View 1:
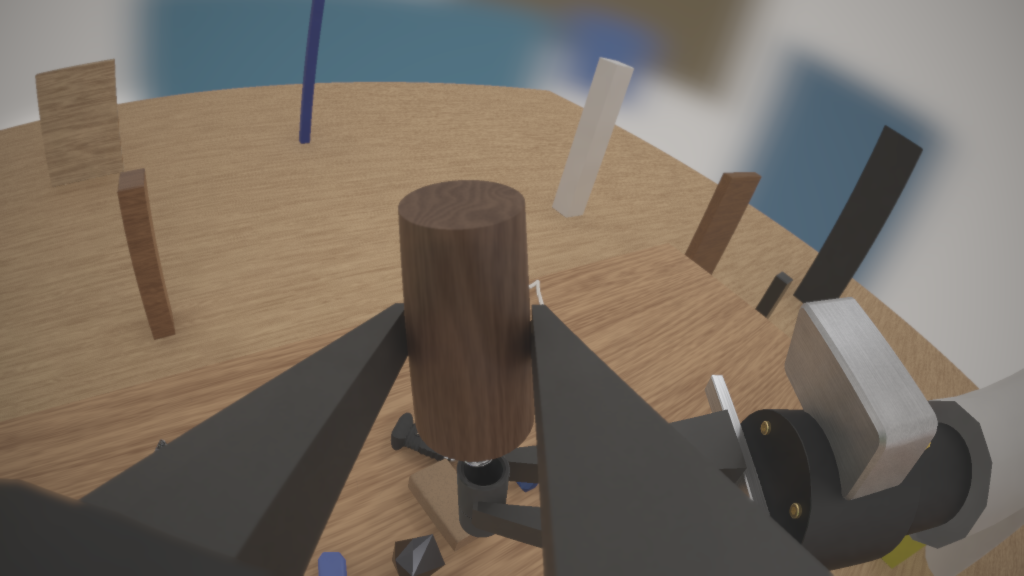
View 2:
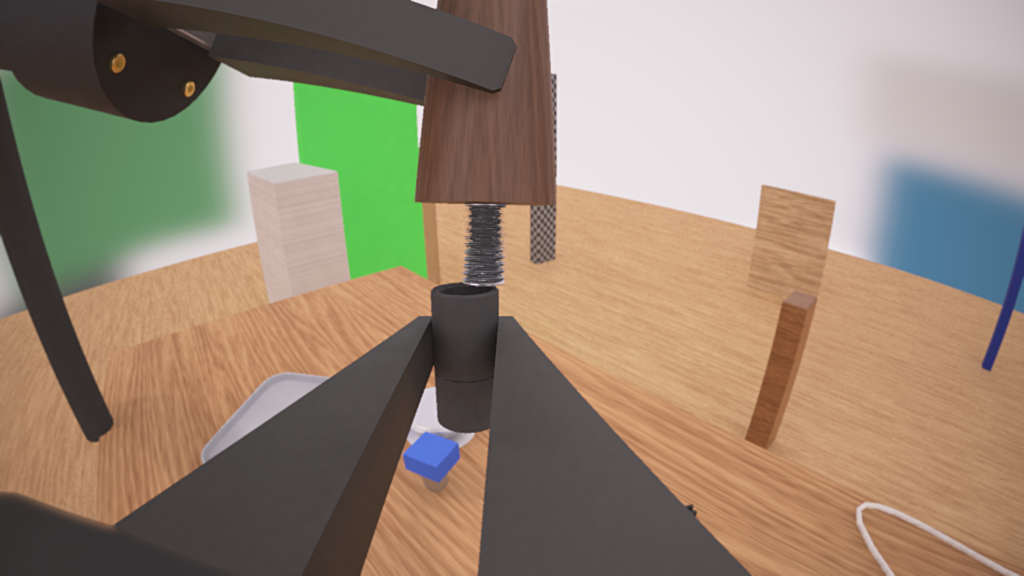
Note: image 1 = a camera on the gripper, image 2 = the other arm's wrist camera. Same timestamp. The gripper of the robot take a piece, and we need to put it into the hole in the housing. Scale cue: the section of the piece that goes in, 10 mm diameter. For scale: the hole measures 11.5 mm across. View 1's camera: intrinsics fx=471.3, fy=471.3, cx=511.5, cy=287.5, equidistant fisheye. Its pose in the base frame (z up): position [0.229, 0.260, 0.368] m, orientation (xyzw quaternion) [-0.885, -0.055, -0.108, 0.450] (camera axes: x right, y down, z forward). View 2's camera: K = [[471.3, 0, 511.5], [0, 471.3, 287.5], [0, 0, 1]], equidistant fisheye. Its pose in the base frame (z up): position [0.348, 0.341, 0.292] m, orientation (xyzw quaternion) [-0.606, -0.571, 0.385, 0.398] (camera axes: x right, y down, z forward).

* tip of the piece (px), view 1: (477, 454)
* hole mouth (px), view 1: (483, 467)
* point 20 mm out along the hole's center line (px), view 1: (484, 426)
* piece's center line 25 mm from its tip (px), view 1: (473, 396)
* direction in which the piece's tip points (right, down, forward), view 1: [0.00, 0.84, 0.55]
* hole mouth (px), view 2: (464, 288)
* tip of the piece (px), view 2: (483, 283)
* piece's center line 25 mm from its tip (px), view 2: (486, 174)
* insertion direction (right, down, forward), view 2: [0.00, 0.98, 0.22]
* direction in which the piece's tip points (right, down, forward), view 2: [-0.03, 0.99, 0.15]
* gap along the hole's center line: 0.7 mm
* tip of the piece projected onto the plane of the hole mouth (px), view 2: (483, 286)
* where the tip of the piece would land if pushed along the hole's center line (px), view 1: (477, 455)

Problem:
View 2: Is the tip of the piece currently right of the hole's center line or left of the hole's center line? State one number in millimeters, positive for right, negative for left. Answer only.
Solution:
+4.4

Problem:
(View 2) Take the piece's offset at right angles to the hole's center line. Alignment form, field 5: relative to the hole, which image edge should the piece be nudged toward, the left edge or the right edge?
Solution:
Left edge

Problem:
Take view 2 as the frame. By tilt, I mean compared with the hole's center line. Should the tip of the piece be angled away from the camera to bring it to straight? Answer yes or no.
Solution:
yes

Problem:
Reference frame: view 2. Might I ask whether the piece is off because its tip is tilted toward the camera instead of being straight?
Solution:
Yes

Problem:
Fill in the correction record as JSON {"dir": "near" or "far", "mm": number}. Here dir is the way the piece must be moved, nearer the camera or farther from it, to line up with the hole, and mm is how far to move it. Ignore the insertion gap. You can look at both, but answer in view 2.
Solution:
{"dir": "near", "mm": 1.7}

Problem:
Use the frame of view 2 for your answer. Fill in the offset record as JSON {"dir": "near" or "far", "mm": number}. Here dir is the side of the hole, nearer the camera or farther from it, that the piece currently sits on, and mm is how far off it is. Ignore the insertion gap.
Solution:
{"dir": "far", "mm": 1.7}
